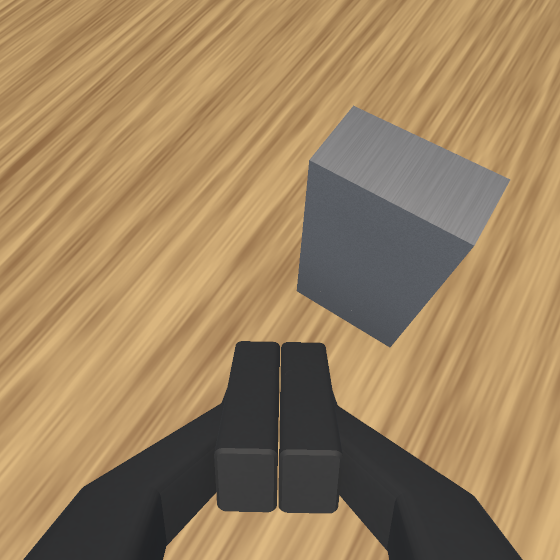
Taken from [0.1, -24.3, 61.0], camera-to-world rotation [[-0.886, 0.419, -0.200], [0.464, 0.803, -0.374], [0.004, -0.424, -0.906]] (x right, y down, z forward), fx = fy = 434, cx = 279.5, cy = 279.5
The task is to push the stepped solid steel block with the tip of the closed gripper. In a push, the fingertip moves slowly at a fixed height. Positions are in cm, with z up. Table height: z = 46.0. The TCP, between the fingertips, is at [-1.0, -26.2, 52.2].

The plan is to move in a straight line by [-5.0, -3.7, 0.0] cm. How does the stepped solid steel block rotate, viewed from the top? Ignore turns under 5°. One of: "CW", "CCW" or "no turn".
CW

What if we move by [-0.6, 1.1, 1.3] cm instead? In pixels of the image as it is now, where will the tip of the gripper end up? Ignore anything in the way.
[343, 389]

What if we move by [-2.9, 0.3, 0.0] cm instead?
[406, 318]
